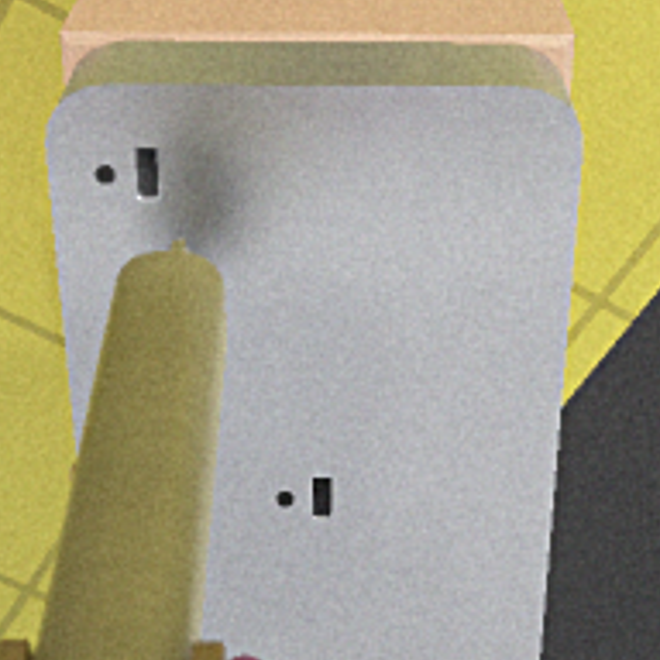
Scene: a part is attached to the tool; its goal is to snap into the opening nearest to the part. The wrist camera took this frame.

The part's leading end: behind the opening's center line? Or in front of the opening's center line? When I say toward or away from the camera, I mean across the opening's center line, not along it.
Behind
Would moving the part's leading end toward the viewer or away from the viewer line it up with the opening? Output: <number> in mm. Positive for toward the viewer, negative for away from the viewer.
7.1
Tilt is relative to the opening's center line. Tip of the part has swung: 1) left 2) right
1
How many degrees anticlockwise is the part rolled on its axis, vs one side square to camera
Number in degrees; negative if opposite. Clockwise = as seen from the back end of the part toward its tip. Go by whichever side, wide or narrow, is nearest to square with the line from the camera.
10
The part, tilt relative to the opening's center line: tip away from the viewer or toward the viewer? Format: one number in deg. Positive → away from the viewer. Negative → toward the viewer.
-3
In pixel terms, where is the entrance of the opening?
(146,174)
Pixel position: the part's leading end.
(180,258)
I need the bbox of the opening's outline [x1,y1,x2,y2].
[134, 149, 159, 198]
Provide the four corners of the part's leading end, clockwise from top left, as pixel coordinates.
(171,238), (186,238), (188,277), (174,277)
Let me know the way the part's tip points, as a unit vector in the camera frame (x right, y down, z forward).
[-0.03, -0.45, 0.89]
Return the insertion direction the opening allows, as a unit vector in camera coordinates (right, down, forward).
[0.00, -0.39, 0.92]
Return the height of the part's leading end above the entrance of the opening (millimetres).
2.3 mm
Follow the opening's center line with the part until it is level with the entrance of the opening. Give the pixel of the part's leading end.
(183,245)
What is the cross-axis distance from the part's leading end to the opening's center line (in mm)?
8.9 mm
